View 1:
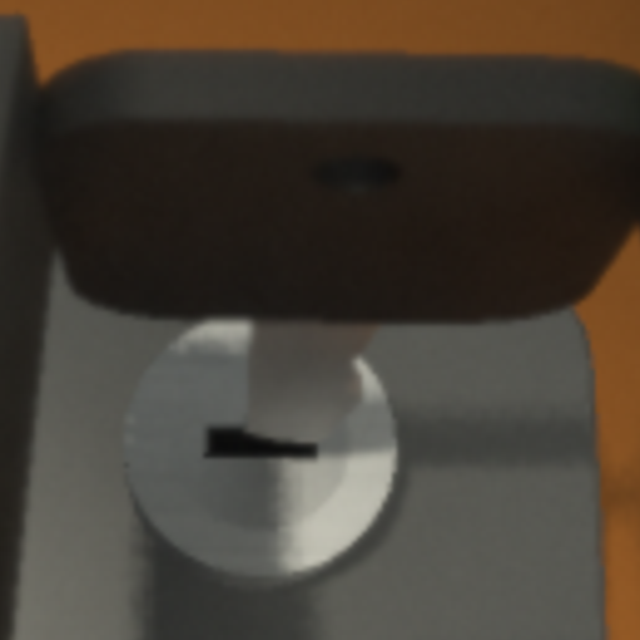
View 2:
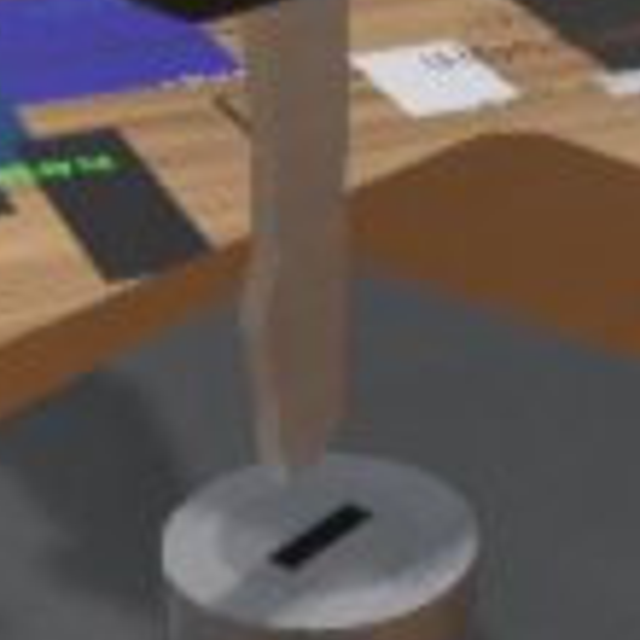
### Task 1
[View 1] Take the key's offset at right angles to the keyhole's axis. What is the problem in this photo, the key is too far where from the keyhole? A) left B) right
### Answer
B

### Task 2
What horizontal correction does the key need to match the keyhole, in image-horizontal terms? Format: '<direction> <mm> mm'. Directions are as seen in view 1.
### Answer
left 3 mm

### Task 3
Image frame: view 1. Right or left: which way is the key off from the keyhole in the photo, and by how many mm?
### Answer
Right, 3 mm

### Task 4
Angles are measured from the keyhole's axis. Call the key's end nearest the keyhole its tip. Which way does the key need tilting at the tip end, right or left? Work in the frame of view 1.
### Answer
Left
